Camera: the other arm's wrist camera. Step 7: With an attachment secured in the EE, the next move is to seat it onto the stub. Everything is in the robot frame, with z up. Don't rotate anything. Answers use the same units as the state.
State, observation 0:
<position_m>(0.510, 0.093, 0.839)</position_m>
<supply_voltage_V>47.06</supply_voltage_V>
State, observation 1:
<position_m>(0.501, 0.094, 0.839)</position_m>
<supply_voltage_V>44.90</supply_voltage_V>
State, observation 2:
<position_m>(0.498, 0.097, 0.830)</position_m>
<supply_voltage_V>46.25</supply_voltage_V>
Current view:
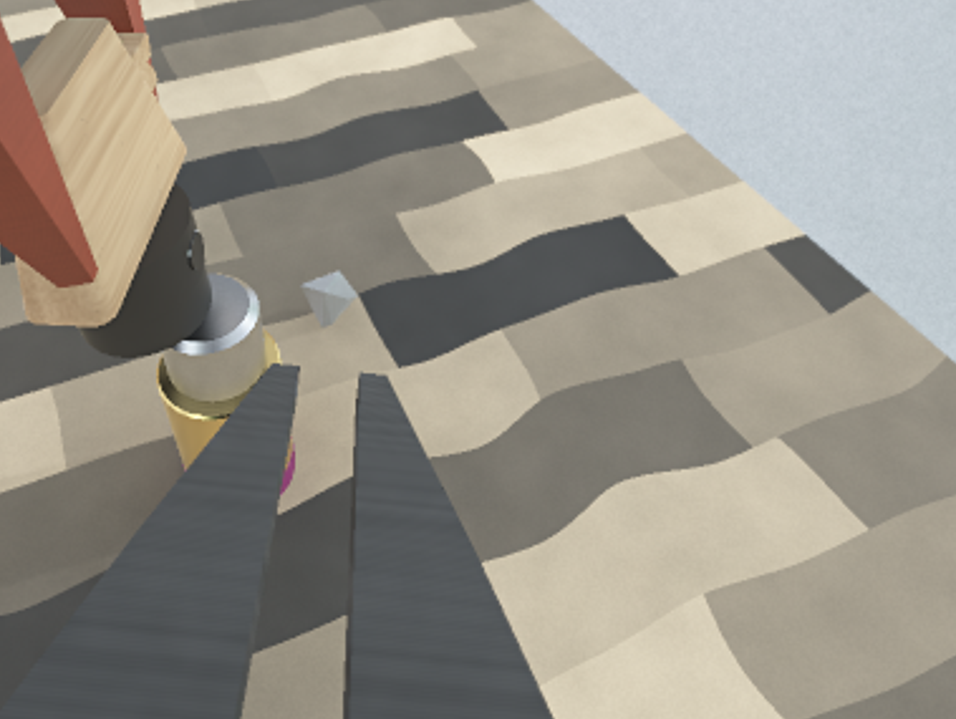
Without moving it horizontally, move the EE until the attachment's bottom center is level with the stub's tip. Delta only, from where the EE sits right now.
(0.000, 0.000, -0.001)
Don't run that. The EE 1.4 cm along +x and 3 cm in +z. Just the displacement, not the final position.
(0.014, 0.000, 0.030)
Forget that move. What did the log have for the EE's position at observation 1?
(0.501, 0.094, 0.839)
